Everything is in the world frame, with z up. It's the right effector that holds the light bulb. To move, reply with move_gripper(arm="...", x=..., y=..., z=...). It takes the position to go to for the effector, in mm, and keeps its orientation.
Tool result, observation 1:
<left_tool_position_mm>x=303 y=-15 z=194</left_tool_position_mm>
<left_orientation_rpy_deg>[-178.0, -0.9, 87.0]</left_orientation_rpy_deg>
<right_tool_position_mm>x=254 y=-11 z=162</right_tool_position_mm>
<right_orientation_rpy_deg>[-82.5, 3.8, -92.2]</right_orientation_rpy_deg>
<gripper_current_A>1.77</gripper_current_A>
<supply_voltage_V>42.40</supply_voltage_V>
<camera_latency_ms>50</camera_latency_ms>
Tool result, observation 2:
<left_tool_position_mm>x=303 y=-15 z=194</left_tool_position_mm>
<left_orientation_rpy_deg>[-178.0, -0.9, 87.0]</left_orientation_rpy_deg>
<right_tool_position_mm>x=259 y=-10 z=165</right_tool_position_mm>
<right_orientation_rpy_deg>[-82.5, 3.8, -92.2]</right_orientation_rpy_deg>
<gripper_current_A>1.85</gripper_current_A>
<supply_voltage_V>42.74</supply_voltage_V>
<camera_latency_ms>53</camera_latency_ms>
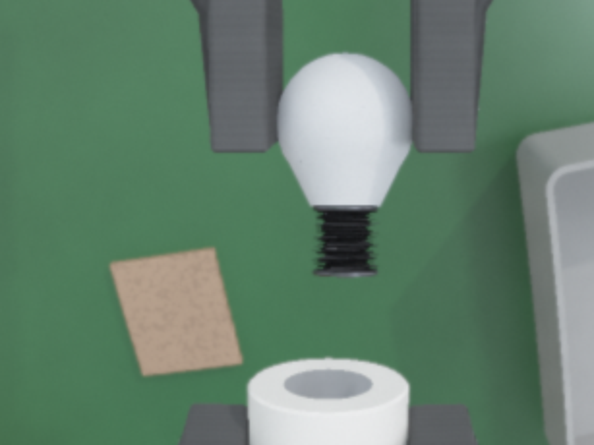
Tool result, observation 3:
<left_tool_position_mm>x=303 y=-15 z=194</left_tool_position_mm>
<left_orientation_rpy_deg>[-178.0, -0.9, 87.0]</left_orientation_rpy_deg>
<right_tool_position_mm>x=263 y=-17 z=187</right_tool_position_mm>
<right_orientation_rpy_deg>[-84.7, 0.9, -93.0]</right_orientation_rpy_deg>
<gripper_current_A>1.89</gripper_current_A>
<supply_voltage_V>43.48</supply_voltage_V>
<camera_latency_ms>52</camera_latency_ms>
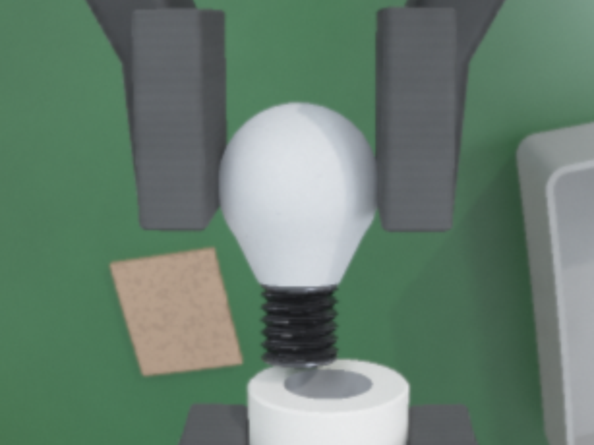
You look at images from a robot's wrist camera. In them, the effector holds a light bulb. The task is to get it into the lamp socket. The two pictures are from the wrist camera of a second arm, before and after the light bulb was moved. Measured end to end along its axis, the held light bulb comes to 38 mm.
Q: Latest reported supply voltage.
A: 43.48 V
